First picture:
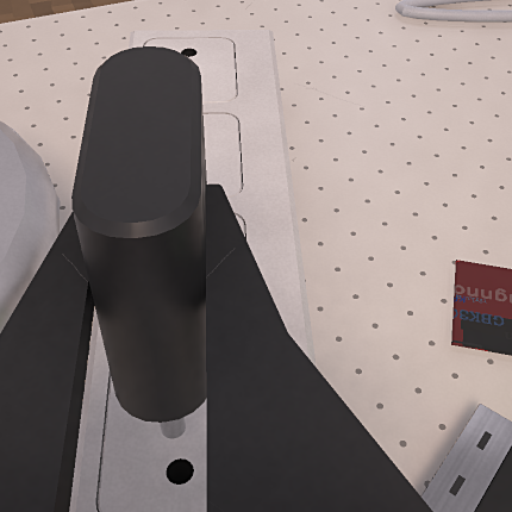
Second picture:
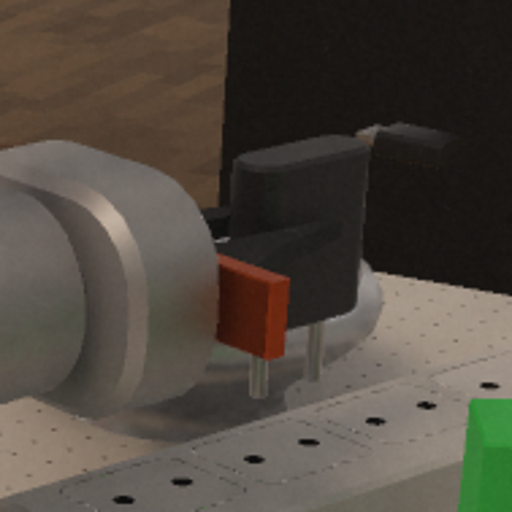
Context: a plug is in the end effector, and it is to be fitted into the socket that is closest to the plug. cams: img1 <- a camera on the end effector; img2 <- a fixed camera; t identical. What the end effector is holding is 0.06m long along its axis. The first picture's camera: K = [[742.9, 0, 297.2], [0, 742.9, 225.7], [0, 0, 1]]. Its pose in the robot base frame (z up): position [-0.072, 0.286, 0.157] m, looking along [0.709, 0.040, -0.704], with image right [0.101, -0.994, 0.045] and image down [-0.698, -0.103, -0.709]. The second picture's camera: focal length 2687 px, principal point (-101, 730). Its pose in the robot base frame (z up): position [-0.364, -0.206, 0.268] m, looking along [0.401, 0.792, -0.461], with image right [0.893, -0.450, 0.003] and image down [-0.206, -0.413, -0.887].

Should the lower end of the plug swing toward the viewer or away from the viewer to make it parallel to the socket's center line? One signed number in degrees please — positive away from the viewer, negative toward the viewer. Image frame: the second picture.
0
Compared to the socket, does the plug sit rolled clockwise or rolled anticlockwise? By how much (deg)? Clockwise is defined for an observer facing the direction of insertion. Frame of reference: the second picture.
0°
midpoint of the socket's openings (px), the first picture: (180, 427)
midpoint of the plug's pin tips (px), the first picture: (174, 382)
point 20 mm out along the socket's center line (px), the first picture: (173, 370)
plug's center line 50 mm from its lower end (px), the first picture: (148, 179)
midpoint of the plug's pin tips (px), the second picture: (284, 388)
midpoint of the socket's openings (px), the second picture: (281, 450)
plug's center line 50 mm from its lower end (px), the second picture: (299, 190)
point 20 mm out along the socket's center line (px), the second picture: (287, 375)
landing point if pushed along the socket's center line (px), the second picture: (280, 451)
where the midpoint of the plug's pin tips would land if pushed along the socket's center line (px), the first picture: (180, 429)
